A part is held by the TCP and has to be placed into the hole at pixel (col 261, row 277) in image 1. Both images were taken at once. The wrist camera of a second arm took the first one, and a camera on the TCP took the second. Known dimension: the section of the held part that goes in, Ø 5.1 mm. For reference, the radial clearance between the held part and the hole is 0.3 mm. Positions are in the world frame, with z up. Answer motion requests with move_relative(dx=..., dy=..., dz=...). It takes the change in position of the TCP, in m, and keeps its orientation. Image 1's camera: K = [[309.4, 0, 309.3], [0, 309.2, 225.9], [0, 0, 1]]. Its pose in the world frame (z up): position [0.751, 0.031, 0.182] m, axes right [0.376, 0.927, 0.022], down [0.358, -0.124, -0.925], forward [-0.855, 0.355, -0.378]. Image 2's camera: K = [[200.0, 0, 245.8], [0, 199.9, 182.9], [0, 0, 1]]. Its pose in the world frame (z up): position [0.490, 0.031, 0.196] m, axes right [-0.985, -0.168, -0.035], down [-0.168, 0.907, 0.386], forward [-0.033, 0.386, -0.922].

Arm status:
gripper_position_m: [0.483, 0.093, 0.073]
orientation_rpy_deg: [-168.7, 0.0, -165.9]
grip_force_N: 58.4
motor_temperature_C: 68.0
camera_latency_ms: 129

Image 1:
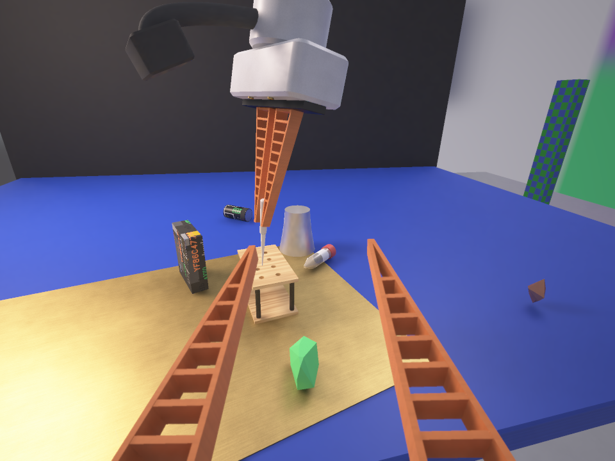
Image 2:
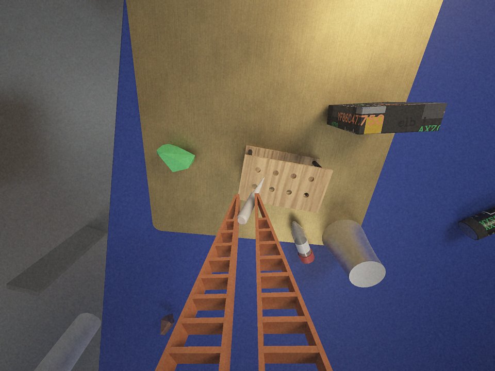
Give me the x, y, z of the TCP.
[0.483, 0.093, 0.073]

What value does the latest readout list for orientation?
[-168.7, 0.0, -165.9]
